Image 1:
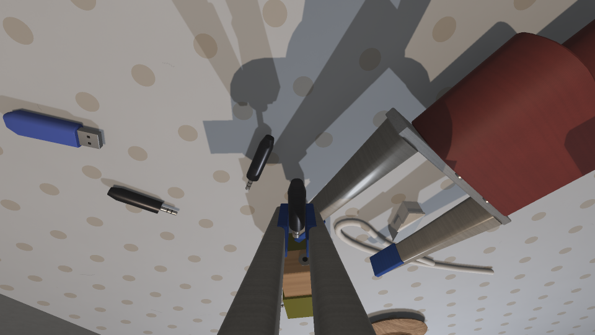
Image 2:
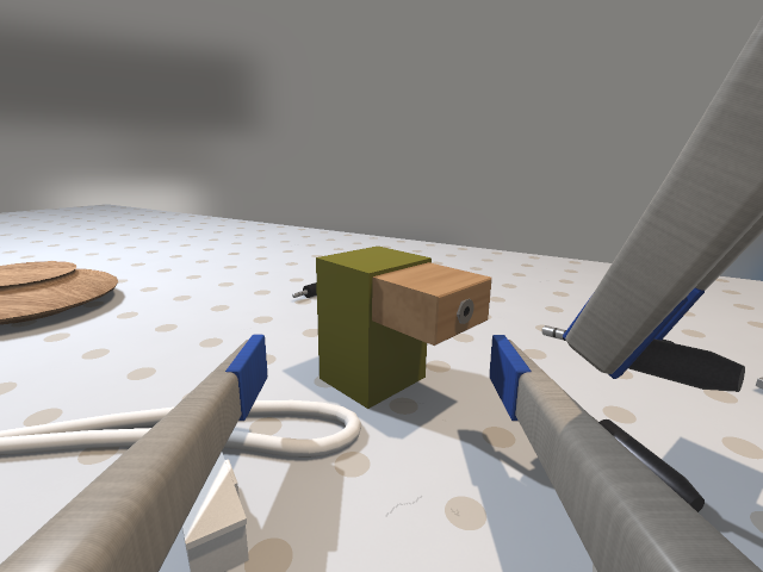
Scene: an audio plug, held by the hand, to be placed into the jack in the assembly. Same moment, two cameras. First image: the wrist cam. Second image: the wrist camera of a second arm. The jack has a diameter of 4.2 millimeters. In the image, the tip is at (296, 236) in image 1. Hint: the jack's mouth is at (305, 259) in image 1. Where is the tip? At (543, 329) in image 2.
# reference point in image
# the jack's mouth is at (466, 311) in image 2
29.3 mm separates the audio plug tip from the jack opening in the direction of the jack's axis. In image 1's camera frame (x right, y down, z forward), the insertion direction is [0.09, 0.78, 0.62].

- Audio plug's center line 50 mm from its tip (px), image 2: (727, 375)
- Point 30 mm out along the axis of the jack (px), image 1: (301, 234)
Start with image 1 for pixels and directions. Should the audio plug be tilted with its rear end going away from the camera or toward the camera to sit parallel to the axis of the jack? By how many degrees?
Away, 6°
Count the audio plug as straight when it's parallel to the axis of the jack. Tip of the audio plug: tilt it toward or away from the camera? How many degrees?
Toward, 6°
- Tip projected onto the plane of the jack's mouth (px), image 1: (300, 260)
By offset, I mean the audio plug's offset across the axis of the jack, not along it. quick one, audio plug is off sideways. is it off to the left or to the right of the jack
to the left
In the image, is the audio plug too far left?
Yes
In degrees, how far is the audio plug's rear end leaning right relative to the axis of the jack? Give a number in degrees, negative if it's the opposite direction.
5
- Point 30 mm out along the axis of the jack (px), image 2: (540, 334)
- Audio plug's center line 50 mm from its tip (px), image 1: (296, 186)
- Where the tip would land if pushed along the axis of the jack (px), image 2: (471, 308)
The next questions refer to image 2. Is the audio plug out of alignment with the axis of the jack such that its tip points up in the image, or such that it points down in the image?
Down
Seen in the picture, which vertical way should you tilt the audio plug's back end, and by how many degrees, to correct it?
Down, 3°
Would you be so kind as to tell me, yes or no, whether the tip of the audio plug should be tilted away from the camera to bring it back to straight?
No
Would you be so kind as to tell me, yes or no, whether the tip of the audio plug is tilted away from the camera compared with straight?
Yes
